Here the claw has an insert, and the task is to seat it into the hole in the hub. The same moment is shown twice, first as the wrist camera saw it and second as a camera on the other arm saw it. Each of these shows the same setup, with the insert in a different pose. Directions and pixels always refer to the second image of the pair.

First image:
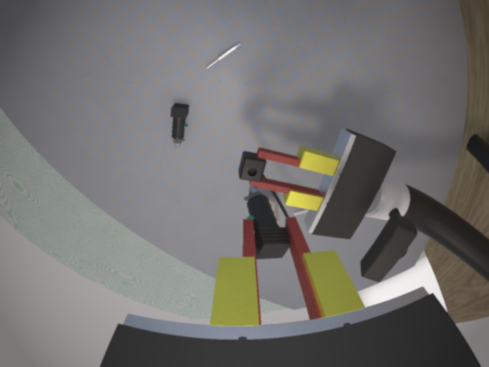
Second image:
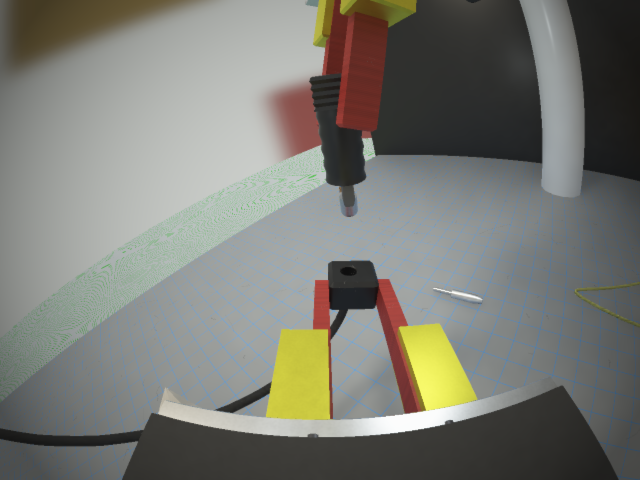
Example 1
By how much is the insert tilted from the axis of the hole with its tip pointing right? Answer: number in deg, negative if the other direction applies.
7

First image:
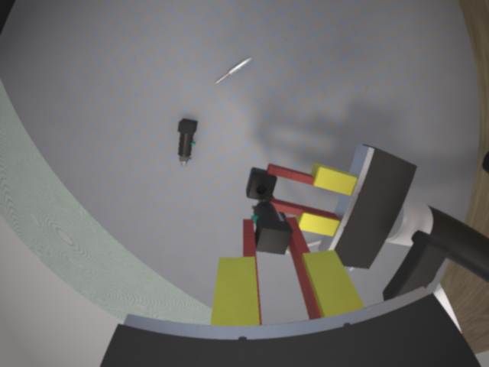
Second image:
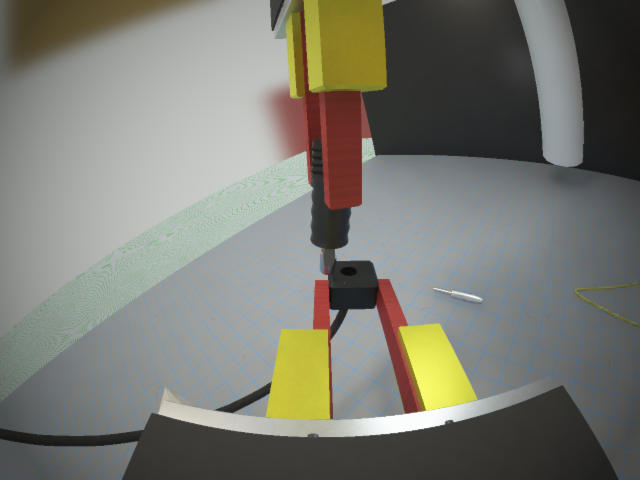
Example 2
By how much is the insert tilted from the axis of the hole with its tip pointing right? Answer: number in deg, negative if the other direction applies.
-3

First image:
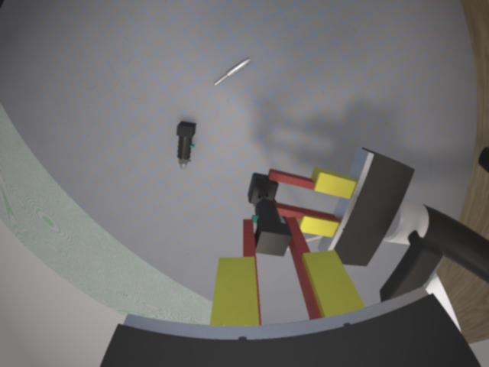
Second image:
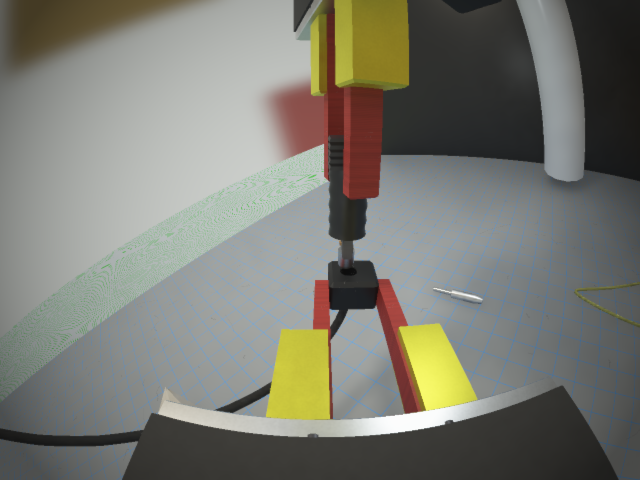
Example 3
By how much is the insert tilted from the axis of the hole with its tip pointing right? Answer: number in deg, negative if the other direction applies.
0
